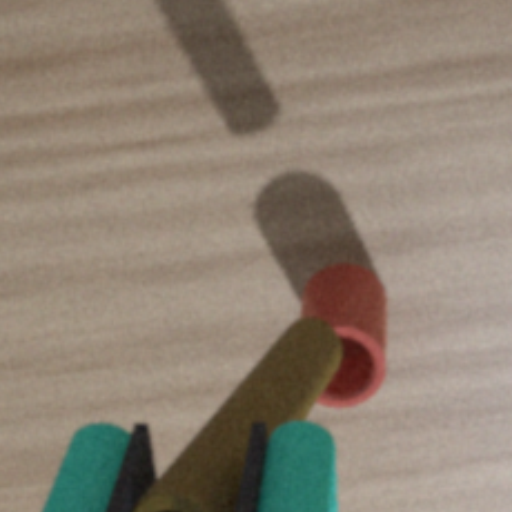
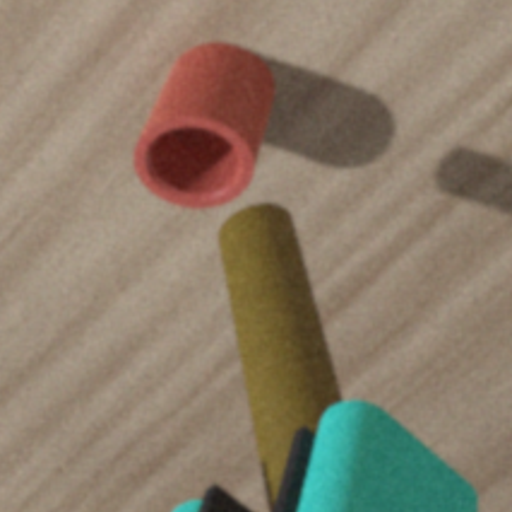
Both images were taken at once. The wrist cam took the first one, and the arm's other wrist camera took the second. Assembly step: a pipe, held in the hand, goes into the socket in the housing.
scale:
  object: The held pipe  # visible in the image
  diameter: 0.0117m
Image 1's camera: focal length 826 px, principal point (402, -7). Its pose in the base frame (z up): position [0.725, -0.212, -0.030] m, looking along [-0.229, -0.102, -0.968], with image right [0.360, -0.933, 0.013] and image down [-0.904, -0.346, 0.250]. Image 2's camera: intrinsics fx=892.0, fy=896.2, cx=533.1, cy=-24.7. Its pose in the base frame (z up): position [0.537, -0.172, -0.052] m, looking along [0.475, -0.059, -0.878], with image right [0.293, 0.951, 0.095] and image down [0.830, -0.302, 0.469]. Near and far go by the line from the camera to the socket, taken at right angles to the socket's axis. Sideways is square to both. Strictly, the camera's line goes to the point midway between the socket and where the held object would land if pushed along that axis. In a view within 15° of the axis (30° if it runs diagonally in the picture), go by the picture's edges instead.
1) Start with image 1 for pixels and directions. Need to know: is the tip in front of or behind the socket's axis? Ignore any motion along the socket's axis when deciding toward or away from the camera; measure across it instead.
In front

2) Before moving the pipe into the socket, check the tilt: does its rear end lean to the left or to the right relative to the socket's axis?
Left

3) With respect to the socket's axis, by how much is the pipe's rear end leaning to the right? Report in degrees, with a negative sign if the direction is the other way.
-12

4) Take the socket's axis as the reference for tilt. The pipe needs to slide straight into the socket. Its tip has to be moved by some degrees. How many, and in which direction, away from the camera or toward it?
16 degrees, toward the camera.

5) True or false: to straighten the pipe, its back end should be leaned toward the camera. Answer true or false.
false

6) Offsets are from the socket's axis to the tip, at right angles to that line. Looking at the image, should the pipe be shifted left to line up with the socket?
No

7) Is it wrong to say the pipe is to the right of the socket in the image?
Yes

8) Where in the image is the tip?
(311, 348)

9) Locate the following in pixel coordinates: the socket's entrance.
(338, 368)

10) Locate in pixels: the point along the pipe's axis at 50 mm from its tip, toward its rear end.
(203, 497)

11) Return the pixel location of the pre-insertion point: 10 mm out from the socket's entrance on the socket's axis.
(335, 404)

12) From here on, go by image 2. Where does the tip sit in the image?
(256, 229)

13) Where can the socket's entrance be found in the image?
(194, 164)

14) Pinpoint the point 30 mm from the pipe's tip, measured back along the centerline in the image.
(295, 398)

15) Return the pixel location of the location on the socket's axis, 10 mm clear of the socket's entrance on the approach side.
(178, 206)

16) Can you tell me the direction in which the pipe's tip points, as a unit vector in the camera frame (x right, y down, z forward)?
[-0.41, -0.54, 0.74]

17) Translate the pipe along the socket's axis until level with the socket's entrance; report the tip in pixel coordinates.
(265, 190)

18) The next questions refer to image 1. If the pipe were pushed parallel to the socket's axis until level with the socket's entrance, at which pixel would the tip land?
(315, 317)
